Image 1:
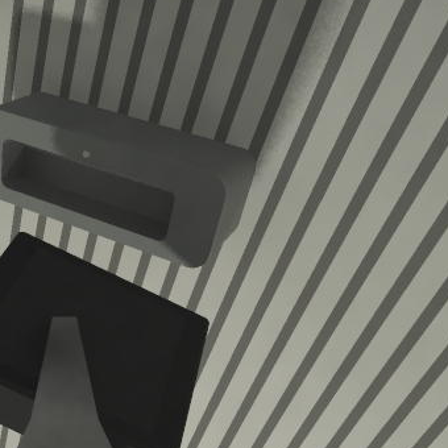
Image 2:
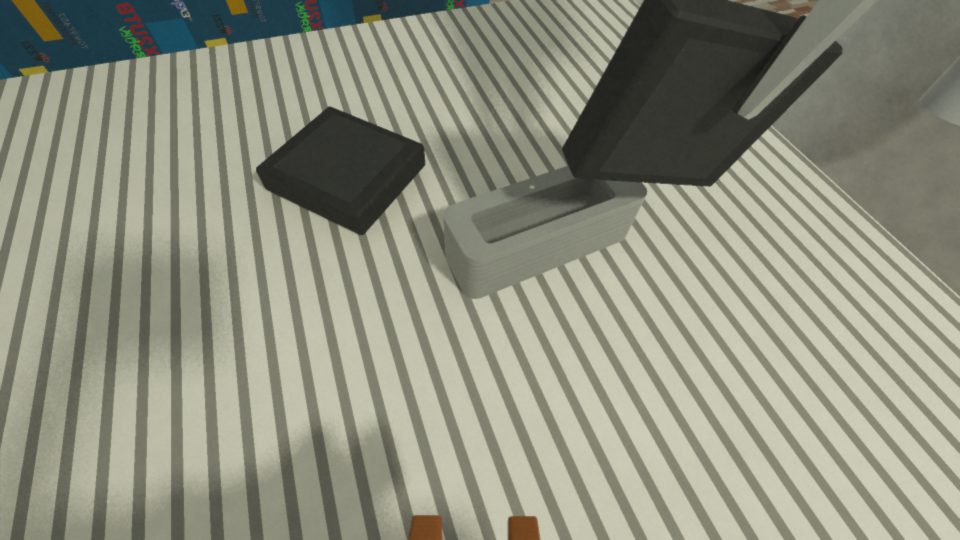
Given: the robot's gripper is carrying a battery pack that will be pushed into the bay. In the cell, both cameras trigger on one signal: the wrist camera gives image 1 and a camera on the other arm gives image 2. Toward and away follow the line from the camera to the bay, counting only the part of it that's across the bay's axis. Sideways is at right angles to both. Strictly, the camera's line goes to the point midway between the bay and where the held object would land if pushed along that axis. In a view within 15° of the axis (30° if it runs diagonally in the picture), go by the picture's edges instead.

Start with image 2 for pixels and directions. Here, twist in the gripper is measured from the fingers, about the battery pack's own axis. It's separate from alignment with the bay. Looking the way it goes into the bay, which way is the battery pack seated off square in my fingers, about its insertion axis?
Clockwise
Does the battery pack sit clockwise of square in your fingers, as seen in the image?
Yes
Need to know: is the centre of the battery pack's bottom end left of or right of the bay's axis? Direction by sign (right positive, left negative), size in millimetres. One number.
29
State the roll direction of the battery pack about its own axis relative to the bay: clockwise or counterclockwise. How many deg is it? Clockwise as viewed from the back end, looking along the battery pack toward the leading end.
Clockwise, 14°
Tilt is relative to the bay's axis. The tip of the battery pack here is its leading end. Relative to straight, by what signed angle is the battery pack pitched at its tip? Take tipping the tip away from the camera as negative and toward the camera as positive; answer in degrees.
+6°
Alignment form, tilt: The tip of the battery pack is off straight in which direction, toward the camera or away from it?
The tip is off straight by 6° toward the camera.
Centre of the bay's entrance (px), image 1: (81, 188)
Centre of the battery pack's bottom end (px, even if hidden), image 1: (106, 292)
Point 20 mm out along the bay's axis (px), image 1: (49, 207)
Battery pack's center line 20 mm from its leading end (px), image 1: (88, 332)
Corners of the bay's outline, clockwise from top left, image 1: (2, 136), (176, 192), (164, 243), (0, 185)
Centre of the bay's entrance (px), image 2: (545, 205)
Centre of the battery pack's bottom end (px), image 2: (638, 169)
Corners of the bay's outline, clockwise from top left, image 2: (468, 215), (596, 170), (618, 196), (486, 245)
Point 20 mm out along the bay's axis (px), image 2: (553, 170)
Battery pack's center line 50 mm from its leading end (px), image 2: (738, 39)
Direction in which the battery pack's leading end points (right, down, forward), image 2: [-0.28, 0.55, 0.79]
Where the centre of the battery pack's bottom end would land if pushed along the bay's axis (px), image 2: (618, 214)
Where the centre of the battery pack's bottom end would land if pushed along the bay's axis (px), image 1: (142, 260)
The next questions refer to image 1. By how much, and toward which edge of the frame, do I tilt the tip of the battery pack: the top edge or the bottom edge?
13° toward the bottom edge
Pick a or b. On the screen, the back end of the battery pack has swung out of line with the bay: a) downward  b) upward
a
